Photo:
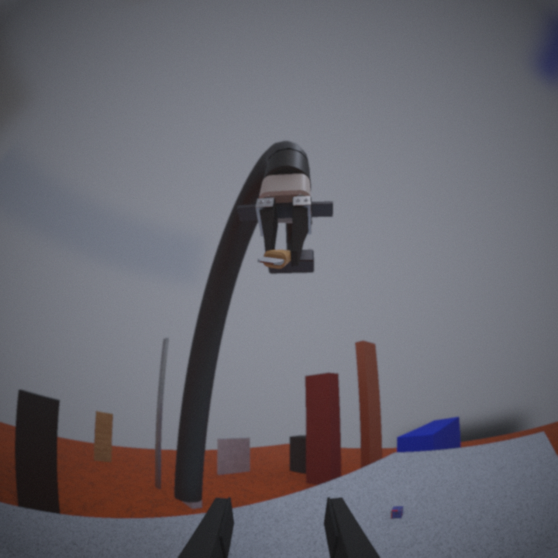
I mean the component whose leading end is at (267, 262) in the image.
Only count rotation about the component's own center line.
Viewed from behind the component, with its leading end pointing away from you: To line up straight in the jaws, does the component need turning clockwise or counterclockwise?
clockwise

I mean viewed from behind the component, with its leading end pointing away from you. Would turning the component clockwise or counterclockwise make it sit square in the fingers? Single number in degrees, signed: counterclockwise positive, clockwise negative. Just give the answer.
-9.6

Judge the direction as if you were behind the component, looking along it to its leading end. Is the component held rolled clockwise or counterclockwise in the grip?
counterclockwise

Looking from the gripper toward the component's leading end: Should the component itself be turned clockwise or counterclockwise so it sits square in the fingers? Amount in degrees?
clockwise, 9.6°
